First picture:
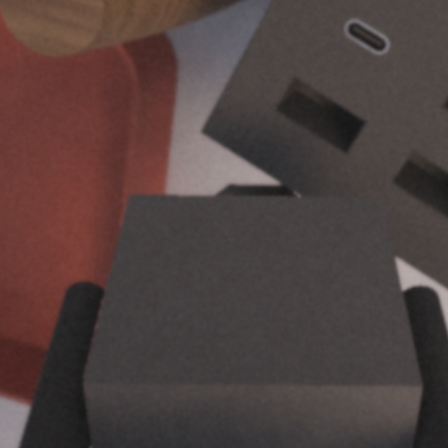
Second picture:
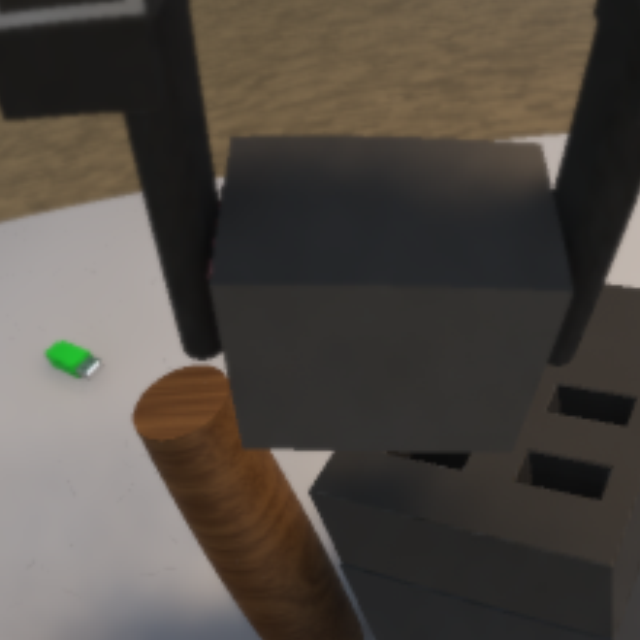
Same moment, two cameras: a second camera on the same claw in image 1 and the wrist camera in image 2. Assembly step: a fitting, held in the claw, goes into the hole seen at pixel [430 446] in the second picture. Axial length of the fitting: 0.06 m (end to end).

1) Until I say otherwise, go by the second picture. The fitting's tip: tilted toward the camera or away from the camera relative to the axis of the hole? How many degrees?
Away, 18 deg

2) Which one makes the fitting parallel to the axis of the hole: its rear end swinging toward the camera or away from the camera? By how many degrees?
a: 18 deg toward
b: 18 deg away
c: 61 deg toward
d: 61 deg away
b
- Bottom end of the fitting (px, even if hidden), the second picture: [372, 436]
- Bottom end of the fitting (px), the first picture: [256, 193]

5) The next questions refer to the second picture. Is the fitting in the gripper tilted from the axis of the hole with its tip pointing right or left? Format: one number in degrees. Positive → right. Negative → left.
-12

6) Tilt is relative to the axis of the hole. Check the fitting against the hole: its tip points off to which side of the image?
Left
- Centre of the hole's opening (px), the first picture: [319, 115]

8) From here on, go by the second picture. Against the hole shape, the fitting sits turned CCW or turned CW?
CCW

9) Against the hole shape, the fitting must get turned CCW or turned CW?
CW
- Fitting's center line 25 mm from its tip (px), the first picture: [255, 279]
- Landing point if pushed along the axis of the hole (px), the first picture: [279, 165]
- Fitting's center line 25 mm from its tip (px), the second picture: [378, 360]

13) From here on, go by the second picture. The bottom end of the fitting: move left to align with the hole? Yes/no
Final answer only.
No

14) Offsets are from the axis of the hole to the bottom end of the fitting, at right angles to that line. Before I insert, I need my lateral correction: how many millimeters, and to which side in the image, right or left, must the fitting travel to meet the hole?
10.3 mm, right

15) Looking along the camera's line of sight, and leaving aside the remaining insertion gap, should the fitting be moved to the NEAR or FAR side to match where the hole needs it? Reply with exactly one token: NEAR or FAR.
FAR

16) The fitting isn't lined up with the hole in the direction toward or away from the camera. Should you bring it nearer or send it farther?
Farther
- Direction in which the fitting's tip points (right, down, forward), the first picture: [-0.02, -0.50, 0.87]
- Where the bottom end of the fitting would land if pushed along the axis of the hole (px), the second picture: [393, 496]
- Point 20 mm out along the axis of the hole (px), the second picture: [410, 377]

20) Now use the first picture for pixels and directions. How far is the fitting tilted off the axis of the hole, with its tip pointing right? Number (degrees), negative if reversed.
-15

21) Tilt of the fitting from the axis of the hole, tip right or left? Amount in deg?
Left, 15 deg
